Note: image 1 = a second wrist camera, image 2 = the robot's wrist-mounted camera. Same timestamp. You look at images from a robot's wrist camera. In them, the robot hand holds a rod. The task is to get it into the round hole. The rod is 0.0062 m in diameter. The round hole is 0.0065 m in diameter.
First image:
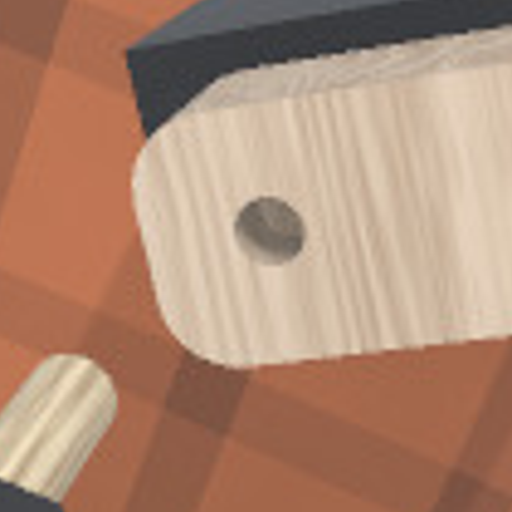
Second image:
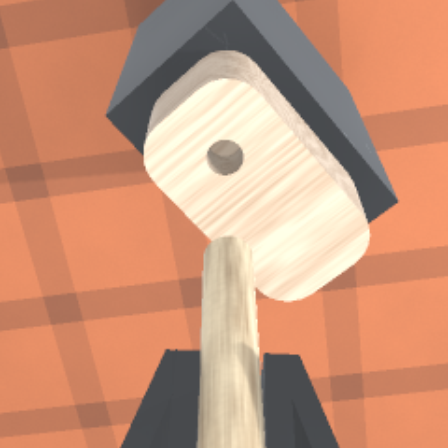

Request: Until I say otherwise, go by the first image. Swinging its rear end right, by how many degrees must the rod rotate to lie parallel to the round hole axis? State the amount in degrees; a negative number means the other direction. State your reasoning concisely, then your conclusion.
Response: Tip at (72, 397)
10 mm back along its center line: (25, 461)
If it were straight, that would be at (20, 458)
The difference has a component of 5.2 px right
At about 15.25 px/mm, that's 5.2 / 15.25 = 0.3 mm
Its rear end leans asin(0.3 / 10) = 2° that way, so its tip points left
Answer: -2
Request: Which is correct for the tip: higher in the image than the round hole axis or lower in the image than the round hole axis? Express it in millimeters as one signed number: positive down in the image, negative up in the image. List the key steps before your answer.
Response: Tip at (72, 397), round hole at (269, 231)
Gap along the axis ≈ 44.9 mm
Pushed straight in, it lands at (232, 206)
Its miss has a component of 21.3 px up in the image
Scale that way ≈ 10.66 px/mm
Offset = 21.3 / 10.66 = 2.0 mm
Answer: -2.0
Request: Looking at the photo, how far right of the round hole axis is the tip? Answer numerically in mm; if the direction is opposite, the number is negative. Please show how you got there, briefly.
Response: Tip at (72, 397), round hole at (269, 231)
Gap along the axis ≈ 44.9 mm
Pushed straight in, it lands at (232, 206)
Its miss has a component of 38.1 px left
Scale that way ≈ 10.85 px/mm
Offset = 38.1 / 10.85 = 3.5 mm
Answer: -3.5
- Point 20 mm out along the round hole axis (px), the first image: (214, 306)
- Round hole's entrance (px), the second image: (224, 157)
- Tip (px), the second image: (228, 257)
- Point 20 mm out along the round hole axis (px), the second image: (225, 205)
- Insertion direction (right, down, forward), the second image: [0.03, -0.53, 0.85]
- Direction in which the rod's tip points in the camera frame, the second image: [0.02, -0.56, 0.83]
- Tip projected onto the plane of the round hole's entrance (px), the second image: (226, 135)
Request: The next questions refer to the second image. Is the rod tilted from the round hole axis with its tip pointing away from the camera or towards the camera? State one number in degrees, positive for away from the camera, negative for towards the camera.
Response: -2
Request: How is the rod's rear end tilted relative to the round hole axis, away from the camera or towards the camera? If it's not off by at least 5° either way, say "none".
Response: none
